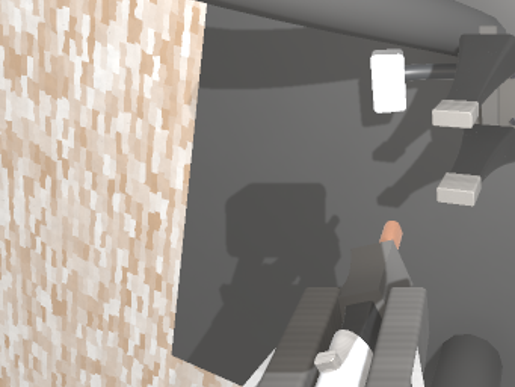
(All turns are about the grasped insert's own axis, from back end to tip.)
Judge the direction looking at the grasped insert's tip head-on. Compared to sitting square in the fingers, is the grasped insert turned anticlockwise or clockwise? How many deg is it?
15° clockwise

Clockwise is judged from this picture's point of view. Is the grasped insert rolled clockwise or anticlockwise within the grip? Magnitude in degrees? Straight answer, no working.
15° anticlockwise

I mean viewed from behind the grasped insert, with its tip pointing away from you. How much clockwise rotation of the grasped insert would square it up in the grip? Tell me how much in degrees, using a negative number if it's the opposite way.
15
